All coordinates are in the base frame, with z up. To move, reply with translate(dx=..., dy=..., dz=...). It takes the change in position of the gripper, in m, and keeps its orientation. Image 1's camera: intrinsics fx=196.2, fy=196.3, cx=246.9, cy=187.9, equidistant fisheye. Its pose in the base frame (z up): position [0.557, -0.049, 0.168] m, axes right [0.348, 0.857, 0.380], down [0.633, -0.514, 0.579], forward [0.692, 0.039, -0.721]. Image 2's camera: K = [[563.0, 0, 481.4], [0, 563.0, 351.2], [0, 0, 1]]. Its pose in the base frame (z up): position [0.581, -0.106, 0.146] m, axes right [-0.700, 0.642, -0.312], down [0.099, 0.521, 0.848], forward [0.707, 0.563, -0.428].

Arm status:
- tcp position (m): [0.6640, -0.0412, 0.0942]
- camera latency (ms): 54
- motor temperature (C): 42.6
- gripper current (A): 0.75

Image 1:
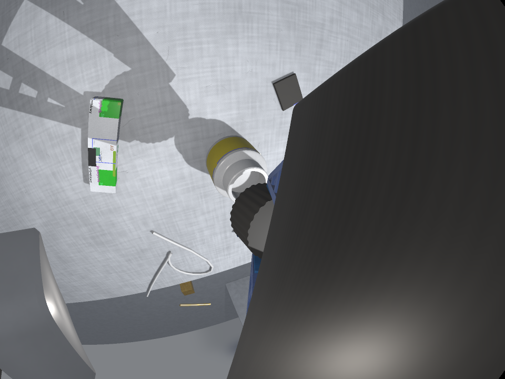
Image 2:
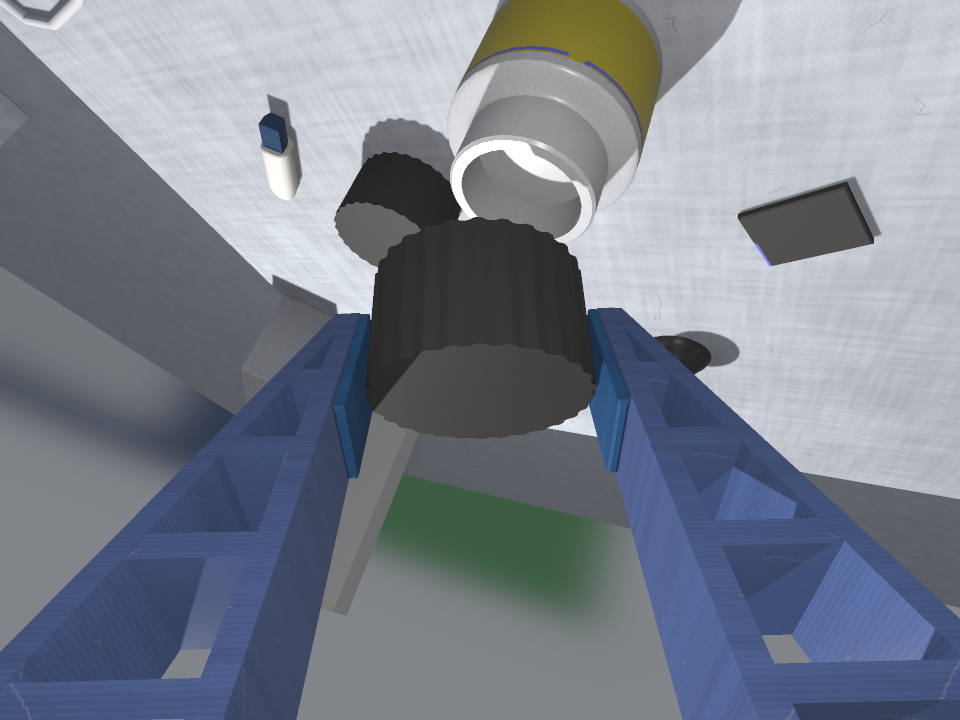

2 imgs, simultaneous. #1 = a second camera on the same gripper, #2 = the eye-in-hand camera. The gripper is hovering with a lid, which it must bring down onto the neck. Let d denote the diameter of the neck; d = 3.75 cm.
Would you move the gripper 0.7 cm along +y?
translate(dx=0.0000, dy=0.0070, dz=0.0000)
